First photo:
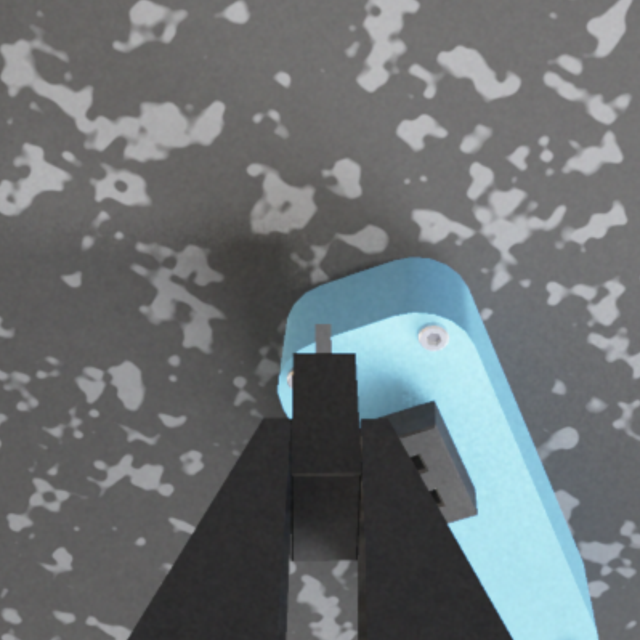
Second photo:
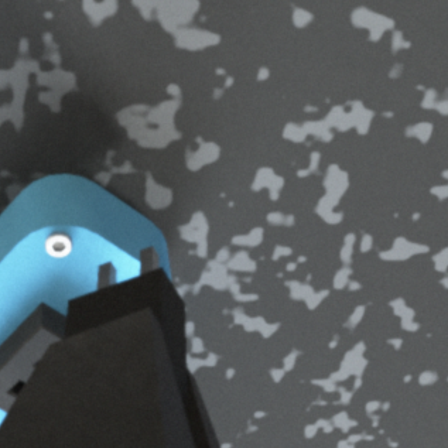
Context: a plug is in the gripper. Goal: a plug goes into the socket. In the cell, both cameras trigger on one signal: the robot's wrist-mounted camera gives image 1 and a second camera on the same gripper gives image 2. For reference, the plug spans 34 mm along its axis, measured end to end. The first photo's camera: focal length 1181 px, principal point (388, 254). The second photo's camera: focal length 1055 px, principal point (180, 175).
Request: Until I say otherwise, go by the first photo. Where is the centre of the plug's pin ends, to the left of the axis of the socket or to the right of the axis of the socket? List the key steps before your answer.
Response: Leading end at (322, 350), socket at (421, 483)
Gap along the axis ≈ 2.1 mm
Pushed straight in, it lands at (323, 342)
Its miss has a component of 100.5 px to the left
Scale that way ≈ 6.2 px/mm
Offset = 100.5 / 6.2 = 16.2 mm
Answer: left
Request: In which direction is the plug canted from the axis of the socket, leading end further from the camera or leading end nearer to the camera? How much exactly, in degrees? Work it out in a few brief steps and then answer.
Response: If it were straight, the plug would be seen about 34° from end-on
It's seen about 41° from end-on
Its tail end leans 41 - 34 = 7° further from the camera, so its leading end points nearer to the camera
Answer: nearer, 7°
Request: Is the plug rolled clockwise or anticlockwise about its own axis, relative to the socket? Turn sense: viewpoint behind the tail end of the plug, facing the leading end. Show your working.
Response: Across its leading end, its midline runs from (315, 350) to (330, 350)
Matched to the socket, that would run from (315, 352) to (330, 347)
So it's rolled about 24° clockwise
Answer: clockwise
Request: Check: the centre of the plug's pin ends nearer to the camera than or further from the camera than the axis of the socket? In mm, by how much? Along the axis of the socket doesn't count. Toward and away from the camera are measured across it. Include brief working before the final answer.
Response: The first photo: leading end at (322, 350), socket at (421, 483)
The second photo: leading end at (128, 260), socket at (34, 377)
Let g be the gap along the axis, d the offset away from the first photo's camera, and s the offset to the right in the first photo
s ≈ -16.2 mm
In the first photo it looks -20.5 mm out along the axis: 0.65 g + 0.76 d + 0.05 s = -20.5
In the second photo it looks 15.2 mm across the axis (right is positive): -0.85 d + 0.53 s = 15.2
Solving: g = 2.4 mm, d = -28.0 mm
Answer: nearer, 28.0 mm
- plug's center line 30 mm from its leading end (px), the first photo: (325, 497)
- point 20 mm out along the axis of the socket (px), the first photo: (424, 570)
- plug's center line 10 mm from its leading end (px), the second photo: (126, 300)
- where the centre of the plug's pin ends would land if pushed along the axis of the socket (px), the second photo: (127, 253)
